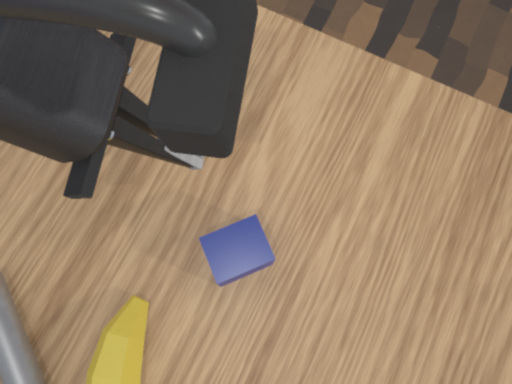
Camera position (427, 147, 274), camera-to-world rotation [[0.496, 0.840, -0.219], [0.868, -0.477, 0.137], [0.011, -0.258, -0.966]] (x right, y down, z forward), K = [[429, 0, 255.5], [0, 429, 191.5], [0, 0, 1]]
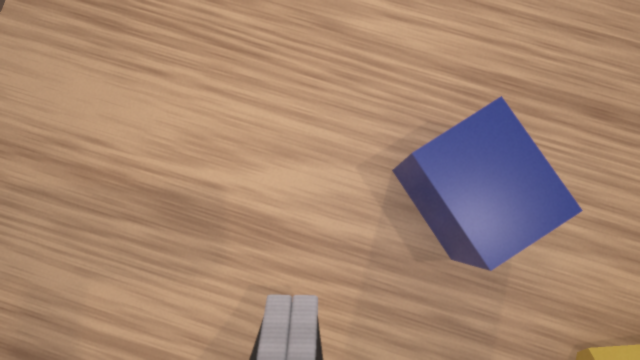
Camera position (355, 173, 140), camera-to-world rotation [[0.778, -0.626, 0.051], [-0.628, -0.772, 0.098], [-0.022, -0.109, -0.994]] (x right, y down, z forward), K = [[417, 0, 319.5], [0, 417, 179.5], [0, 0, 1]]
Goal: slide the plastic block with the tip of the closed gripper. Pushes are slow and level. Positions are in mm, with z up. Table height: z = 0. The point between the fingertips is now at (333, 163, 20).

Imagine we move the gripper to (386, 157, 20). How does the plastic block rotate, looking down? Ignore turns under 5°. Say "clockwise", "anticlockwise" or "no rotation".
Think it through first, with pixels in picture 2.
The push goes from (293, 305) to (448, 204).
In picture 2, it goes mostly right.
The center of mass is at (473, 187). Projected to the push's height, it's at (477, 186).
The push's line passes through the center of mass.
Pushing right, through the center of mass, slides it with almost no turn.
Answer: no rotation
